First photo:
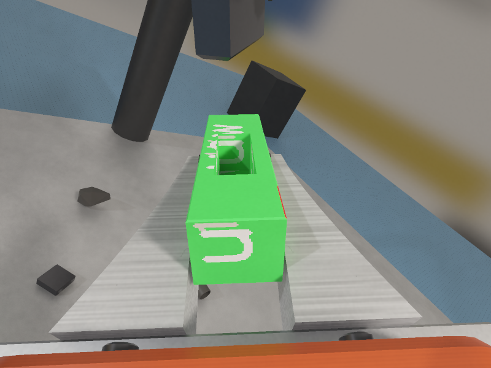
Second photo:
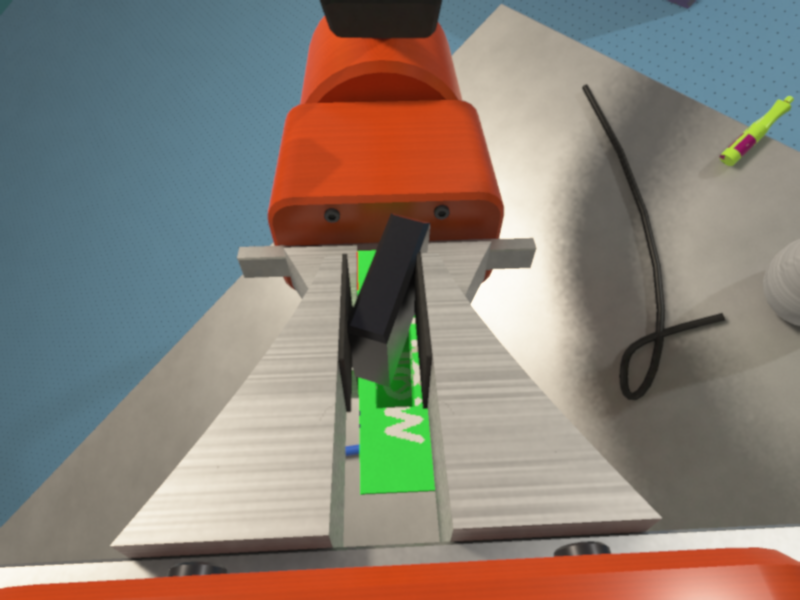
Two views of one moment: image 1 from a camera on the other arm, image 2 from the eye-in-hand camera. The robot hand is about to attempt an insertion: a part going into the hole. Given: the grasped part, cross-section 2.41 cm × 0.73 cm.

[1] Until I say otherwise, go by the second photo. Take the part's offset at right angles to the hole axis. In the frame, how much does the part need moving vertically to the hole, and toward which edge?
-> 0.8 mm, toward the top edge

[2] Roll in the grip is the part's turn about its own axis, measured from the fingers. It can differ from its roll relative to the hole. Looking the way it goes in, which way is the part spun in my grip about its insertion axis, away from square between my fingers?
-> Clockwise

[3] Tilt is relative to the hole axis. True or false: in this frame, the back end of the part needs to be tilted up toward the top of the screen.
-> False

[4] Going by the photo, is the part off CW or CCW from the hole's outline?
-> It's off 20° CW.

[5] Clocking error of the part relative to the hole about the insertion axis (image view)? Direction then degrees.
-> CW 20 deg
